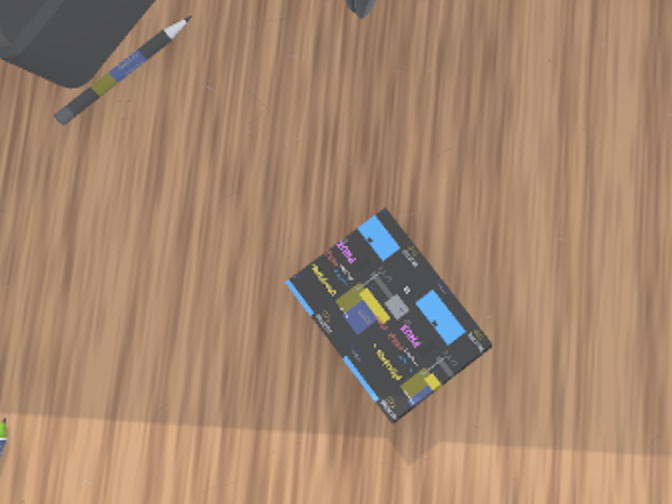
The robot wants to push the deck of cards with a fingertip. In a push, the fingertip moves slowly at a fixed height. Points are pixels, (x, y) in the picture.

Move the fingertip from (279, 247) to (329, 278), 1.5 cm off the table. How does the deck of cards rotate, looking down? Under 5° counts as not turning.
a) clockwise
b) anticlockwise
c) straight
c
